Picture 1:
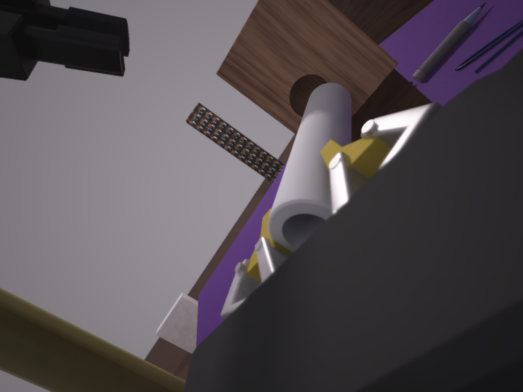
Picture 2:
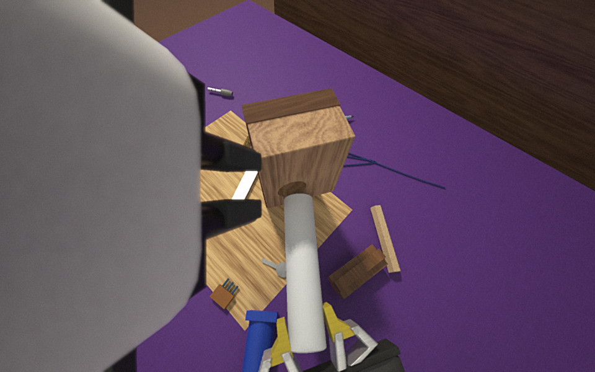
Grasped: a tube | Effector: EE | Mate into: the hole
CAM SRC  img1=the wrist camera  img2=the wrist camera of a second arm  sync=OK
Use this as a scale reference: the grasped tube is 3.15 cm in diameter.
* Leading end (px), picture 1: (329,104)
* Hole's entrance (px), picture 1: (310,96)
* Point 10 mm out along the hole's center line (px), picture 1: (310,98)
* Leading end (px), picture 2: (298,199)
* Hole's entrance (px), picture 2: (292,189)
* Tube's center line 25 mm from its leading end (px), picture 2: (299,221)
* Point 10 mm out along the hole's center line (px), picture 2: (295,197)
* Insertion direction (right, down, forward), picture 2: [-0.29, -0.85, 0.43]
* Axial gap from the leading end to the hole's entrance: 7.6 mm
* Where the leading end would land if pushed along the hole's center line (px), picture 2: (296,193)
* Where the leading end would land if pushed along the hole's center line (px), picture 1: (328,103)
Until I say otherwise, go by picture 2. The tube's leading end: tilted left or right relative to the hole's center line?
Right
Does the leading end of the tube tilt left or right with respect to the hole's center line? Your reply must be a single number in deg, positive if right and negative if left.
13
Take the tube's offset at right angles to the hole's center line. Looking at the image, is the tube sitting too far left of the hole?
No
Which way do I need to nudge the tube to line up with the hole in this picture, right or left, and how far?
Left, 2.5 mm
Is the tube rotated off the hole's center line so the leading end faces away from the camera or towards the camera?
Away
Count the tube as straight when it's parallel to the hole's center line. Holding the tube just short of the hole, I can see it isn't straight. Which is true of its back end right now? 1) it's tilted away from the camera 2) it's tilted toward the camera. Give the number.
2
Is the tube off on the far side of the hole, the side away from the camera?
Yes
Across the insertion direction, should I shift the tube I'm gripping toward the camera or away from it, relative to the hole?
I should shift it toward the camera.
